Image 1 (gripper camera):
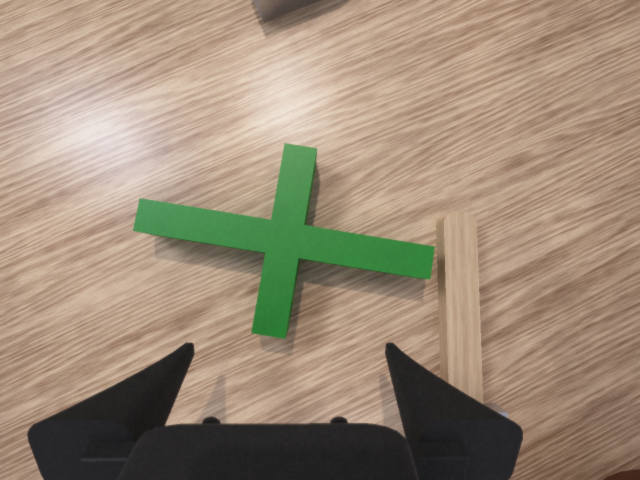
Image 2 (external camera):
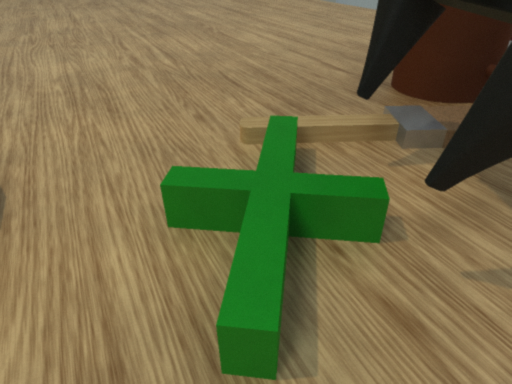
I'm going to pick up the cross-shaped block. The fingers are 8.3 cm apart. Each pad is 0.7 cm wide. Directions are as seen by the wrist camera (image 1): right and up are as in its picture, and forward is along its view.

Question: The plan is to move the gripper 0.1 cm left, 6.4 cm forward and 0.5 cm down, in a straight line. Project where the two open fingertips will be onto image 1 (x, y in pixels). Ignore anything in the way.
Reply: (229, 324) and (364, 324)

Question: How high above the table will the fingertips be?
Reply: -2.0 cm

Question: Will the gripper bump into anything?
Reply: Yes

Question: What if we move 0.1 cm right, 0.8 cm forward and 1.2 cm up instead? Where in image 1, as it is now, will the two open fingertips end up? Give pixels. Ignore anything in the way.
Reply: (202, 316) and (384, 317)

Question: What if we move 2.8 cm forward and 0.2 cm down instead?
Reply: (213, 335) and (375, 336)

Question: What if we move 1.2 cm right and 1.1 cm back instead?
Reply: (214, 356) and (421, 357)
